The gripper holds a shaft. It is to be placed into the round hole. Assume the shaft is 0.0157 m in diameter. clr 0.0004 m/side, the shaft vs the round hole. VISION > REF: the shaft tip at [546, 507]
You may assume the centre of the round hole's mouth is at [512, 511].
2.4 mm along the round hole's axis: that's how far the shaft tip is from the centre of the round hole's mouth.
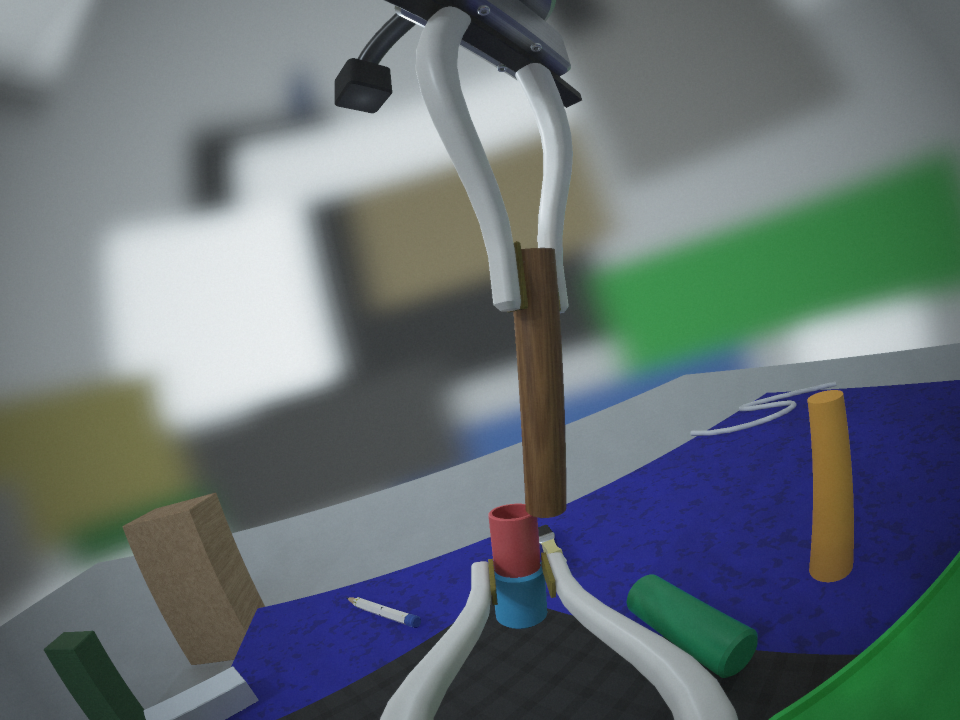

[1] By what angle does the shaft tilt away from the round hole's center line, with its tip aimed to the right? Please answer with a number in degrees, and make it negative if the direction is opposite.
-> -2
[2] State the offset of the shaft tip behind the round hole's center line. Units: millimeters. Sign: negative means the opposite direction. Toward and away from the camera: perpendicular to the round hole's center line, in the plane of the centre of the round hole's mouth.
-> -6.0
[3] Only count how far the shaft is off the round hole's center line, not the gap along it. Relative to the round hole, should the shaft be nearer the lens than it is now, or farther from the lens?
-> Farther
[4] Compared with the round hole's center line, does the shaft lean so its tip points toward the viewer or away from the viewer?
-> away
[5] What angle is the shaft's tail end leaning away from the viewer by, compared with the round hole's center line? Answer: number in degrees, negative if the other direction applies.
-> -9
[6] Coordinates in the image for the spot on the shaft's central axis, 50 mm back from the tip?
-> [540, 379]
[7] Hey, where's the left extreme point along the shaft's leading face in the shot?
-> [525, 509]
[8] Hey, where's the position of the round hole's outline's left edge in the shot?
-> [491, 512]
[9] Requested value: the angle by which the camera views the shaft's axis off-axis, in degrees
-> 61°
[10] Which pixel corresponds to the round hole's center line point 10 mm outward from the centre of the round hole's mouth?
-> [510, 487]
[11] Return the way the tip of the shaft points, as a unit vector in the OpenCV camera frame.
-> [0.08, 0.99, 0.15]
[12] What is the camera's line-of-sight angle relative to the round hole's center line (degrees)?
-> 70°
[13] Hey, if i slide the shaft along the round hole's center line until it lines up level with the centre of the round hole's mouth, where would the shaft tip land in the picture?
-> [546, 513]
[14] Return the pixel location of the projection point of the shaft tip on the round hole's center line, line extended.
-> [511, 505]
